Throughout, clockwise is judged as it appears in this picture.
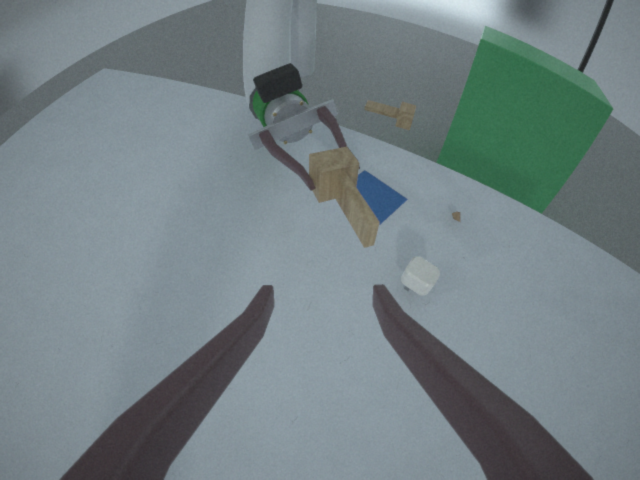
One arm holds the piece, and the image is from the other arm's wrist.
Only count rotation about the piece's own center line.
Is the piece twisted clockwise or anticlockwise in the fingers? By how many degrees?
Clockwise, 14°
